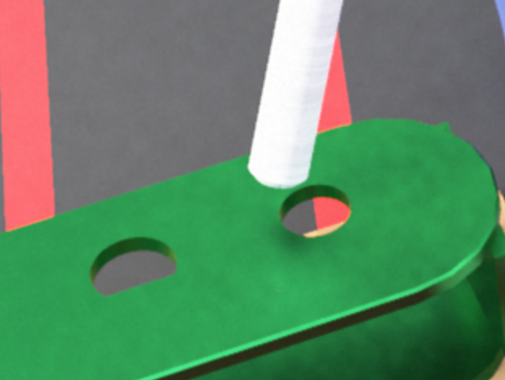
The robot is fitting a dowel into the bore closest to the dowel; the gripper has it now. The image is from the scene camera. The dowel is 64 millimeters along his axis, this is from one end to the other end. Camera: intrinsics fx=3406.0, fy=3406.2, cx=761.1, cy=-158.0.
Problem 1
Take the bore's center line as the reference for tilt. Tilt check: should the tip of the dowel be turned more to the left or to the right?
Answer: right
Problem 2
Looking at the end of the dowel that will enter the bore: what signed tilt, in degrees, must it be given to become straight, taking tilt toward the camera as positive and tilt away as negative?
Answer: -20°
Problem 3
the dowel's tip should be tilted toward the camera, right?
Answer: no
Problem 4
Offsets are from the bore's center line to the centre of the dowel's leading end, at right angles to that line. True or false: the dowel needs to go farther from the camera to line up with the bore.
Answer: False
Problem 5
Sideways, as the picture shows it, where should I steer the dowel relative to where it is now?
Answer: Further right
